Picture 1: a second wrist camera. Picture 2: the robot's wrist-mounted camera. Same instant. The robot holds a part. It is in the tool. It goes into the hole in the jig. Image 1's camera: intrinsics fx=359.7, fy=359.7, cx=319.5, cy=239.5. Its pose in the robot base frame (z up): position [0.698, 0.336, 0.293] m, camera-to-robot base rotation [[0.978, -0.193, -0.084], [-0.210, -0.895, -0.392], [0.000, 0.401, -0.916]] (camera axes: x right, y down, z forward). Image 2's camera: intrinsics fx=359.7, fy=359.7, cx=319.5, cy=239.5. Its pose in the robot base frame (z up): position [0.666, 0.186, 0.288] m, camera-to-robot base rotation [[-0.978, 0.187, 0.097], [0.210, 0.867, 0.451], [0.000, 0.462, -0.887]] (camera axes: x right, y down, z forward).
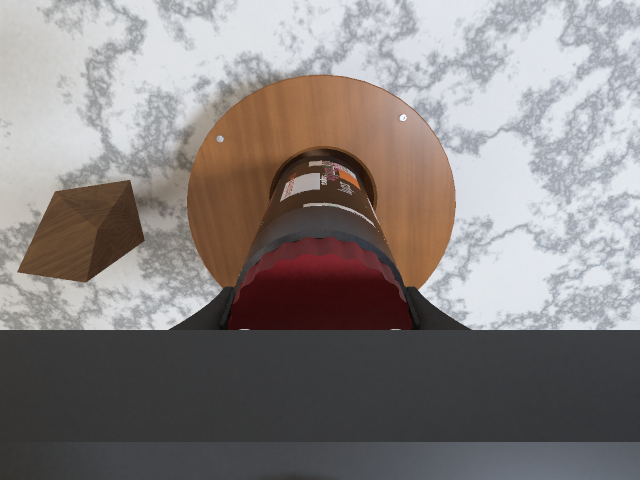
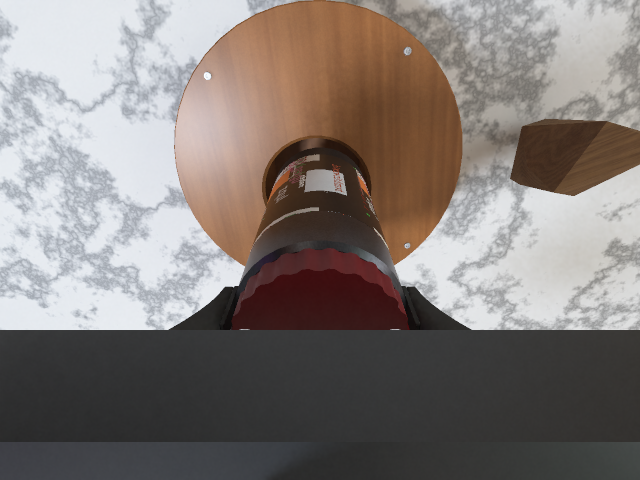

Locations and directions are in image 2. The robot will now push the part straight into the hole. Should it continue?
Yes. It's lined up and straight, so push it straight in.
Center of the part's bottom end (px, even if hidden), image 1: [319, 200]
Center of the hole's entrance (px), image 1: [323, 200]
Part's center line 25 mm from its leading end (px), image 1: [319, 212]
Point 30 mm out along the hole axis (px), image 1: [323, 216]
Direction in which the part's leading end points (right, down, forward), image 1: [0.00, -0.40, 0.92]
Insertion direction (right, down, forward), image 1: [0.00, -0.40, 0.92]
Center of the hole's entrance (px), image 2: [316, 191]
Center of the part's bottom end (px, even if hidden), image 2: [320, 192]
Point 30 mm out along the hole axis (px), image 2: [316, 208]
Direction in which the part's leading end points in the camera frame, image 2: [0.00, -0.46, 0.89]
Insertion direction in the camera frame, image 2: [0.00, -0.46, 0.89]
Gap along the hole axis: 0.2 mm
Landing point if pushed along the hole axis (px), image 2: [320, 192]
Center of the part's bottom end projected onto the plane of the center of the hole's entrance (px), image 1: [319, 199]
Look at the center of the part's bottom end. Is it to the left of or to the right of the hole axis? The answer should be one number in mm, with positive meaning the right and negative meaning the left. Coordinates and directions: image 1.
-2.3
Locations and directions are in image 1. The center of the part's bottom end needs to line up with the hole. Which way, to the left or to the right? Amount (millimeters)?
2.3 mm right
